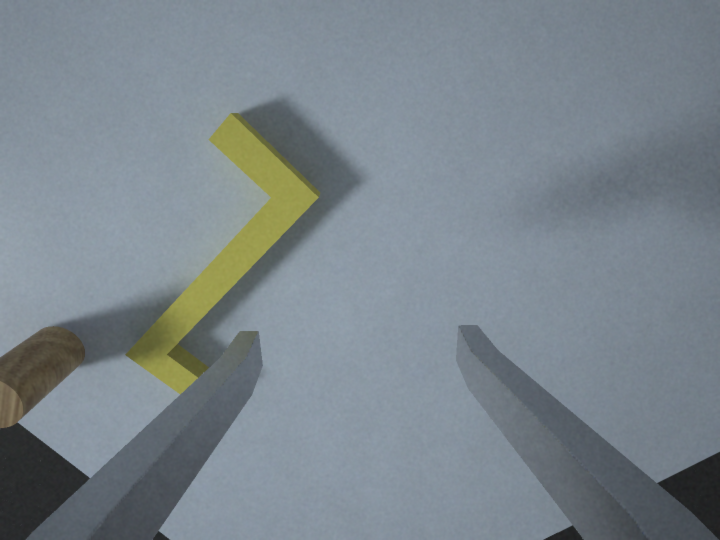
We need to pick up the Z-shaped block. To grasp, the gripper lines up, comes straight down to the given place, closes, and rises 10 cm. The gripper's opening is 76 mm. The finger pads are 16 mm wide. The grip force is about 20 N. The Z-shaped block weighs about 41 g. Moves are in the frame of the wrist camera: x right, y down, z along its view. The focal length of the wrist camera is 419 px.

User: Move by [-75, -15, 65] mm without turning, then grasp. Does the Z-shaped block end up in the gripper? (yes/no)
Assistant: yes
